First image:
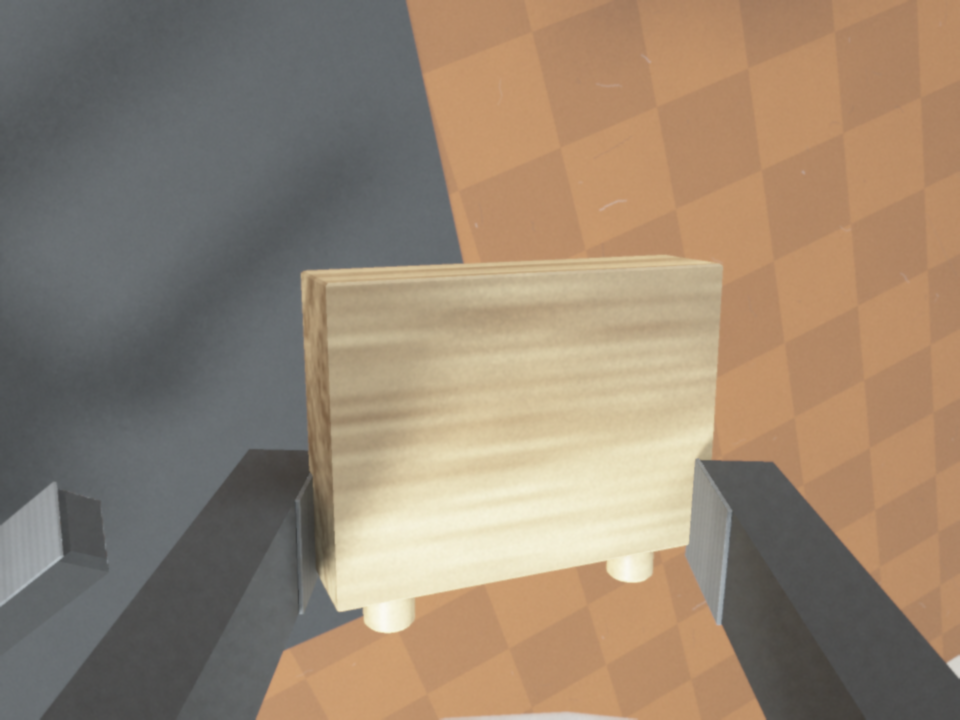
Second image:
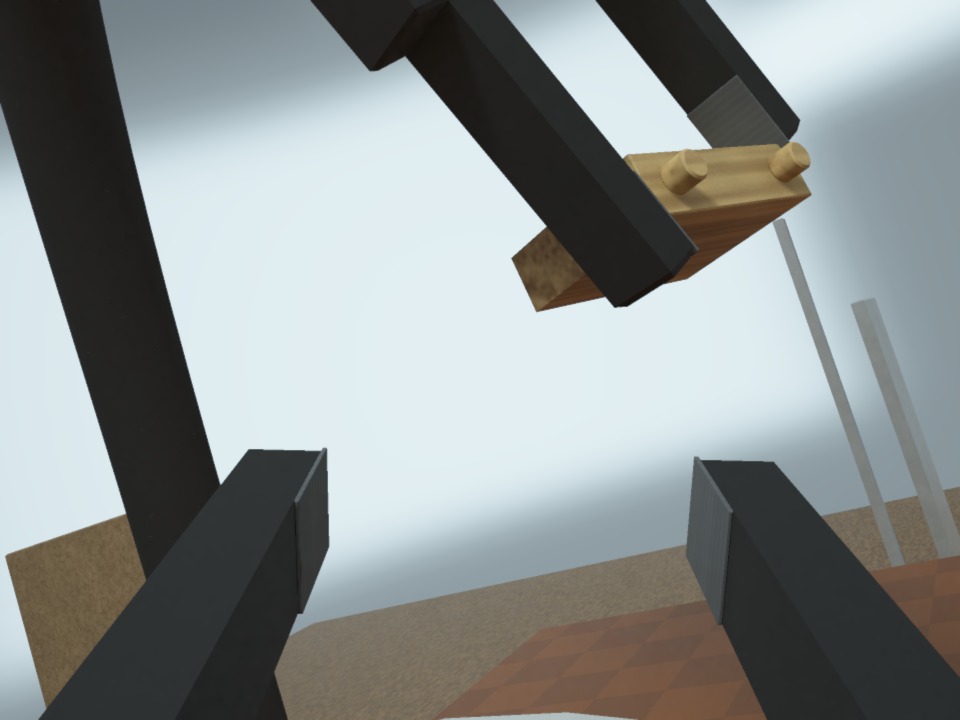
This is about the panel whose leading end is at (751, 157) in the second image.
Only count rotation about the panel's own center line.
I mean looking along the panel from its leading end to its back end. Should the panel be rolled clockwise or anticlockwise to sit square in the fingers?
anticlockwise
